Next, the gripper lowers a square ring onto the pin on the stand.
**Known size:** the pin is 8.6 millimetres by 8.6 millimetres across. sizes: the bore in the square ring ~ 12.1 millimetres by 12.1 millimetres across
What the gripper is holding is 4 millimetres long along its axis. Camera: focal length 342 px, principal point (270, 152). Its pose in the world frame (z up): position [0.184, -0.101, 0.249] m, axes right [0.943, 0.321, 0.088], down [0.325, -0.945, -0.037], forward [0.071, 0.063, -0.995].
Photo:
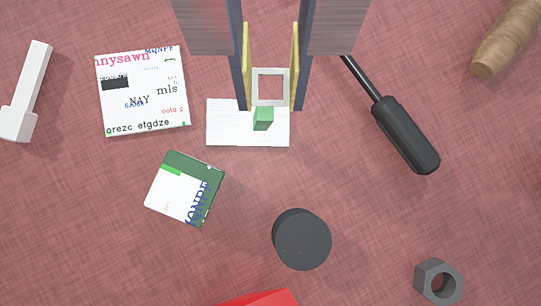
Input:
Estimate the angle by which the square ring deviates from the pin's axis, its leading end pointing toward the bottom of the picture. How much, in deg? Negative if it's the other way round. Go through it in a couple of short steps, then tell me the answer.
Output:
Leading end at (269, 87)
10 mm back along its center line: (272, 85)
If it were straight, that would be at (271, 83)
The difference has a component of 2.8 px toward the bottom of the picture
At about 2.15 px/mm, that's 2.8 / 2.15 = 1.3 mm
Its top leans asin(1.3 / 10) = 7° that way, so its leading end points toward the top of the picture
Answer: -7
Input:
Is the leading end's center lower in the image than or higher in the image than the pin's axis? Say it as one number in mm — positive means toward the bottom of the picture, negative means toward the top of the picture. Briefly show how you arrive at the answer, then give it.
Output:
Leading end at (269, 87), pin at (265, 112)
Gap along the axis ≈ 3.2 mm
Pushed straight on, it lands at (269, 89)
Its miss has a component of 22.8 px toward the top of the picture
Scale that way ≈ 1.99 px/mm
Offset = 22.8 / 1.99 = 11.5 mm
Answer: -11.5
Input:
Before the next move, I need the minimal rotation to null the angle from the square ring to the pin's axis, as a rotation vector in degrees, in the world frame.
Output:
[-7, -3, 0]
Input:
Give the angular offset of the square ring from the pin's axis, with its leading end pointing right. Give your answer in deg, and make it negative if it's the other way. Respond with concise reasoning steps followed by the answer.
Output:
Leading end at (269, 87)
10 mm back along its center line: (272, 85)
If it were straight, that would be at (271, 83)
The difference has a component of 0.2 px right
At about 2.16 px/mm, that's 0.2 / 2.16 = 0.1 mm
Its top leans asin(0.1 / 10) = 1° that way, so its leading end points left
Answer: -1
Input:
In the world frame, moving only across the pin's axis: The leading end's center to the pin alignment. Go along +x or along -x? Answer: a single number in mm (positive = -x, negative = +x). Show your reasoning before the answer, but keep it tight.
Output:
Move right ≈ -2.0 mm, along [0.95, 0.32, 0.00]
Move toward the bottom of the picture ≈ 11.4 mm, along [0.32, -0.95, 0.00]
x: -2.0 × 0.95 + 11.4 × 0.32 = 1.7 mm
Answer: -1.7
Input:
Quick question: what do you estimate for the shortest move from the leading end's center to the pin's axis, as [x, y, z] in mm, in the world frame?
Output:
[1.8, -11.5, 0.0]
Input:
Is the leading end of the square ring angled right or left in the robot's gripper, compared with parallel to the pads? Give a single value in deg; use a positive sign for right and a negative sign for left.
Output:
-5
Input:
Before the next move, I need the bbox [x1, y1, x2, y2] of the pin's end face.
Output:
[256, 103, 274, 120]
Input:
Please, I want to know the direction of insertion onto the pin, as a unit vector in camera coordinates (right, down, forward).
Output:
[-0.09, 0.04, 1.00]
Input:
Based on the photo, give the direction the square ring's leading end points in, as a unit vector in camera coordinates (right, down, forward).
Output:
[-0.09, -0.09, 0.99]
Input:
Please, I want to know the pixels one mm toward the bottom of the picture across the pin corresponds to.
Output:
2.0
